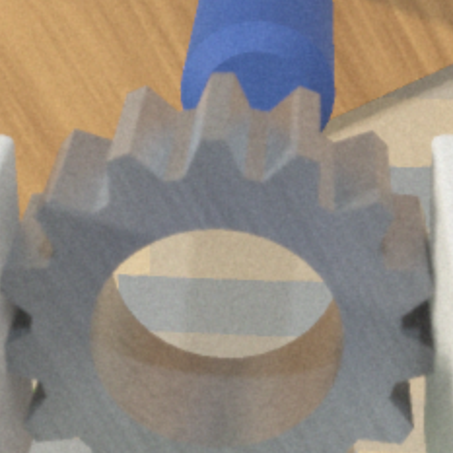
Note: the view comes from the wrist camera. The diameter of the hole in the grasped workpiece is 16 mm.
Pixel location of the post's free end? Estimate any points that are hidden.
(256, 102)

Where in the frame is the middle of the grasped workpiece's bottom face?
(226, 259)

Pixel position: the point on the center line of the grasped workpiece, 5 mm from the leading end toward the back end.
(221, 299)

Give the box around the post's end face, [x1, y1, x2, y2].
[201, 51, 312, 152]

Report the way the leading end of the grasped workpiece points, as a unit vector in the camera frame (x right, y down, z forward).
[0.00, -0.33, 0.94]

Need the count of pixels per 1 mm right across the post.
11.5

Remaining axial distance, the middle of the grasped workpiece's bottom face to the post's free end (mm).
27.2 mm

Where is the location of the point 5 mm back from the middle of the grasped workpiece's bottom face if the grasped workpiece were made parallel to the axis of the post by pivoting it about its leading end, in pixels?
(221, 299)

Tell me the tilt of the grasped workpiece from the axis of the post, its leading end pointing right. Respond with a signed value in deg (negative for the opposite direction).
0.0

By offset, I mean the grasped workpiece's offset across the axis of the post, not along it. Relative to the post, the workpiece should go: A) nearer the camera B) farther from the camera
B

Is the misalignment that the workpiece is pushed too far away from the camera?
No
